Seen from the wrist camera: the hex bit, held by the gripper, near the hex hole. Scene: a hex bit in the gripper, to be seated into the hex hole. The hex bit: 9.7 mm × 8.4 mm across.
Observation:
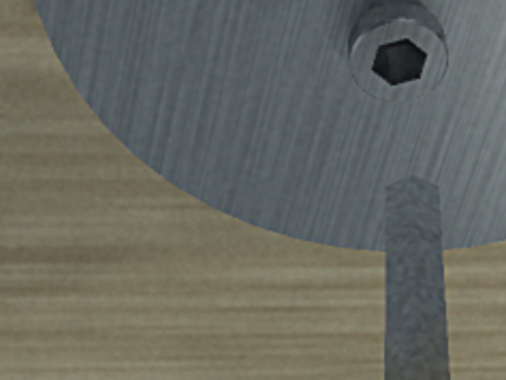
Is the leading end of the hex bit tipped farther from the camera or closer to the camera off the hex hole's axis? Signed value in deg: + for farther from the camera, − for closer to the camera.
+1
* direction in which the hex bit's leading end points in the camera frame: [0.00, -0.44, 0.90]

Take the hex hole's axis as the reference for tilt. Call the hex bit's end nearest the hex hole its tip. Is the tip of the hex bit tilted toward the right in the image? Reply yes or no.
yes

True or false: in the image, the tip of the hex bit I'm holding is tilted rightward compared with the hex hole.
True
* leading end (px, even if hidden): (411, 196)

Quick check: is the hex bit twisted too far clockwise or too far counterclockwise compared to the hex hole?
counterclockwise

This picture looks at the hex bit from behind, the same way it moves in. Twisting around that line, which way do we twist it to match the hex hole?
Clockwise.
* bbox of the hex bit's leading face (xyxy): [389, 176, 434, 215]
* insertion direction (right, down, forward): [-0.08, -0.45, 0.89]
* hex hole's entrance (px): (399, 62)
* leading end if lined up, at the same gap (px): (411, 144)

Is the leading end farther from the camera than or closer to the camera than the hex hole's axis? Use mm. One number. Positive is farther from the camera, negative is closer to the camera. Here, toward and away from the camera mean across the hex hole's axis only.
+10

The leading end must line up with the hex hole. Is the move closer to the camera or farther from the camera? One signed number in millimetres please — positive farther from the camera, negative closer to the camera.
-10
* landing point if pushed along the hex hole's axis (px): (399, 110)
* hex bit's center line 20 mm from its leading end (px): (414, 288)
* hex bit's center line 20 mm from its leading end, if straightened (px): (425, 289)
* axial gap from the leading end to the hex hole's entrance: 23 mm
